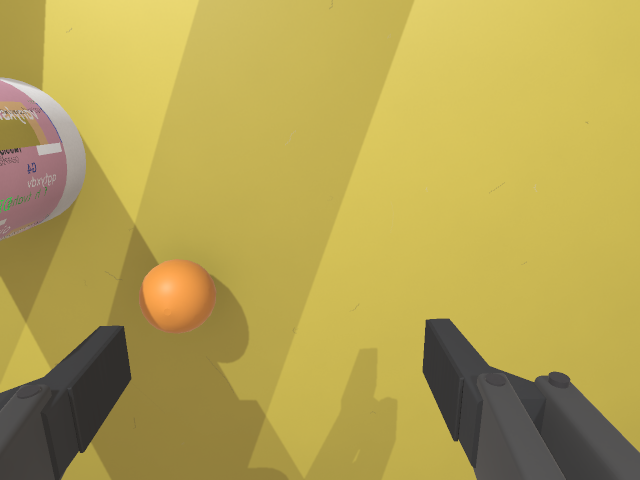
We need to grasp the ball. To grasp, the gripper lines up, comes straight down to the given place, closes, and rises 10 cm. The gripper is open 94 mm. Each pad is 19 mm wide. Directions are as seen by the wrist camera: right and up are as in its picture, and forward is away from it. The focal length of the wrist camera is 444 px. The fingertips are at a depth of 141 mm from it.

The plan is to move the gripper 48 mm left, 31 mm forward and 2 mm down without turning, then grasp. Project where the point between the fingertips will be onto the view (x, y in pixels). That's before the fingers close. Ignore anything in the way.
(161, 334)

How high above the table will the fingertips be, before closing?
25 mm

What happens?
It slips out of the fingers as they lift.
